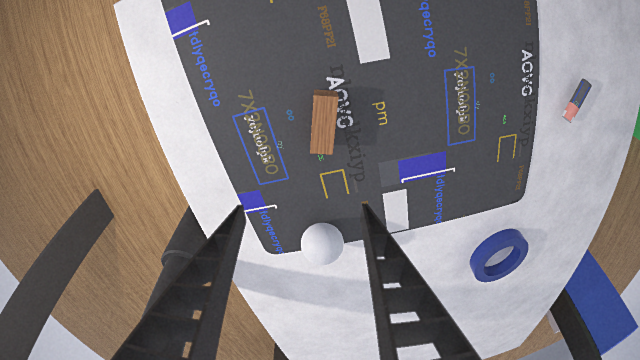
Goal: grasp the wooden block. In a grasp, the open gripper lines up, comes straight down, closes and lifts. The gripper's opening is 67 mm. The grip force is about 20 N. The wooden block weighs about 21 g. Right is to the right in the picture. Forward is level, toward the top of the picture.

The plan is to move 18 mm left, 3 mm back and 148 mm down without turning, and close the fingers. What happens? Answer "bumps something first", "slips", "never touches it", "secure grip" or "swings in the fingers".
bumps something first

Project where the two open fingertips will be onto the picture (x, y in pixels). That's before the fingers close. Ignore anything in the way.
(260, 124) and (324, 122)

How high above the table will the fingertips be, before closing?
14 mm
